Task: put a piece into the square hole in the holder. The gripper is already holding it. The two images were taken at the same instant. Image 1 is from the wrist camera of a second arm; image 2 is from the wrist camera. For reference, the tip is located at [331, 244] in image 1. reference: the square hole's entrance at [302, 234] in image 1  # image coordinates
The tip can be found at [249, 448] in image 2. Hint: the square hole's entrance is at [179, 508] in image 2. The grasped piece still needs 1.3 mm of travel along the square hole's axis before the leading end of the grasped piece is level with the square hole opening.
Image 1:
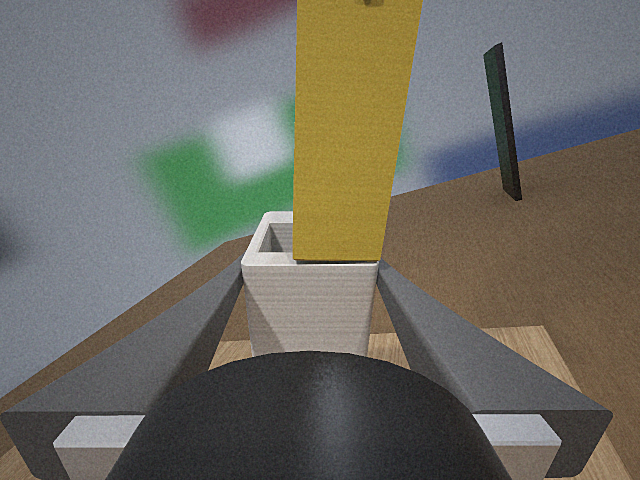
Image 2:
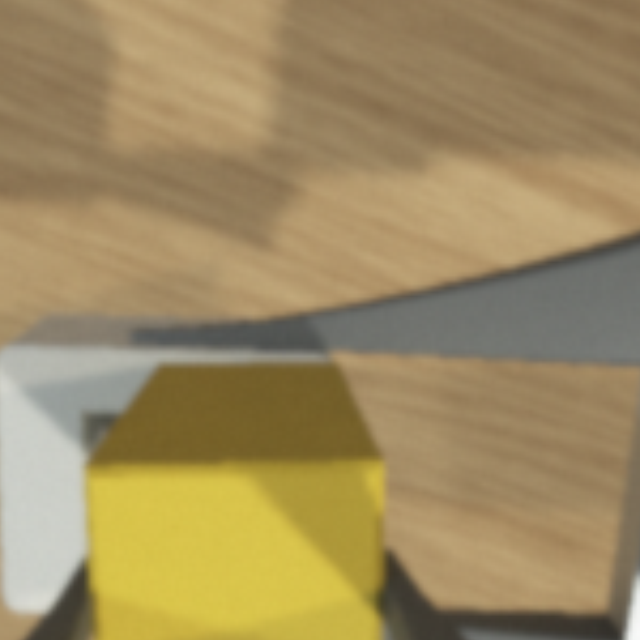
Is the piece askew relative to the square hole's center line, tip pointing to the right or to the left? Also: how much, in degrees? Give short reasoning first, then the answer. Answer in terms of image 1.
Tip at [331, 244]
50 mm back along its center line: [339, 140]
If it were straight, that would be at [335, 140]
The difference has a component of 4.7 px to the right
At about 2.29 px/mm, that's 4.7 / 2.29 = 2.1 mm
Its back end leans asin(2.1 / 50) = 2° that way, so its tip points to the left
So: Left, 2 deg

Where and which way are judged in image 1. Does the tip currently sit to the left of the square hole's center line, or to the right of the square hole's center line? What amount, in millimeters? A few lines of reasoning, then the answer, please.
Tip at [331, 244], square hole at [302, 234]
Gap along the axis ≈ 1.3 mm
Pushed straight in, it lands at [330, 246]
Its miss has a component of 28.6 px to the right
Scale that way ≈ 1.85 px/mm
Offset = 28.6 / 1.85 = 15.5 mm
So: Right, 15.5 mm

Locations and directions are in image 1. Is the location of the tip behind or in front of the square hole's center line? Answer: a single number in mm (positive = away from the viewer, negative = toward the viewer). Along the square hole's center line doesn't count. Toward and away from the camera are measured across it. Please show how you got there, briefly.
Image 1: tip at [331, 244], square hole at [302, 234]
Image 2: tip at [249, 448], square hole at [179, 508]
Let g be the gap along the axis, d the offset away from image 1's camera, and s the offset to the right in image 1
s ≈ 15.5 mm
In image 1 it looks -5.1 mm out along the axis: 0.92 g + 0.39 d - 0.02 s = -5.1
In image 2 it looks 13.0 mm across the axis (right is positive): -0.99 d - 0.14 s = 13.0
Solving: g = 1.3 mm, d = -15.3 mm
So: -15.3

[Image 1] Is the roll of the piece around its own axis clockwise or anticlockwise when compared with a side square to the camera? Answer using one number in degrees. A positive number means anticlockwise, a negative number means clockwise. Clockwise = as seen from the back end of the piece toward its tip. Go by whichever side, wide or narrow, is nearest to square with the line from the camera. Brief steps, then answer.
Across its tip, its midline runs from [294, 243] to [366, 244]
Square to the camera, that would run from [295, 241] to [367, 247]
So it's rolled about 9° anticlockwise
So: 9
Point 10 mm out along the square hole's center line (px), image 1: [302, 217]
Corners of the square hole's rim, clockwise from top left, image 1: [269, 221], [336, 221], [344, 251], [257, 251]
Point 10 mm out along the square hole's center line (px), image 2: [177, 521]
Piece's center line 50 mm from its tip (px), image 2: [245, 500]
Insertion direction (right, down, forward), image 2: [0.02, -0.33, 0.94]
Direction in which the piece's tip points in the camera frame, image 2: [0.04, -0.29, 0.96]
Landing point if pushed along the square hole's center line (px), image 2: [249, 447]
